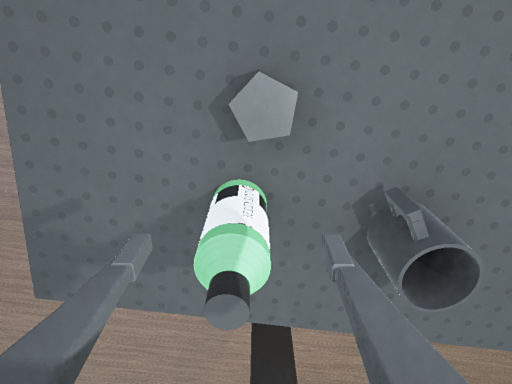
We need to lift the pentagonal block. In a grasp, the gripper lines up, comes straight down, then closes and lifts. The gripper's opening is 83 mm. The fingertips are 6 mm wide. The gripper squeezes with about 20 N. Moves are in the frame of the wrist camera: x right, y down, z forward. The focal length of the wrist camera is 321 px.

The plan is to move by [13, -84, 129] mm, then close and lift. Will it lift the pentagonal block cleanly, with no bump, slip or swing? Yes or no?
Yes

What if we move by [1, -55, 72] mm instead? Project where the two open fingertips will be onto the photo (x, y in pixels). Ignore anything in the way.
[185, 148] and [301, 149]

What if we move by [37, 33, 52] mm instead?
[233, 279] and [360, 280]

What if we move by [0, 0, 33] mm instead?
[170, 232] and [309, 233]

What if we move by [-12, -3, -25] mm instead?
[102, 242] and [303, 243]
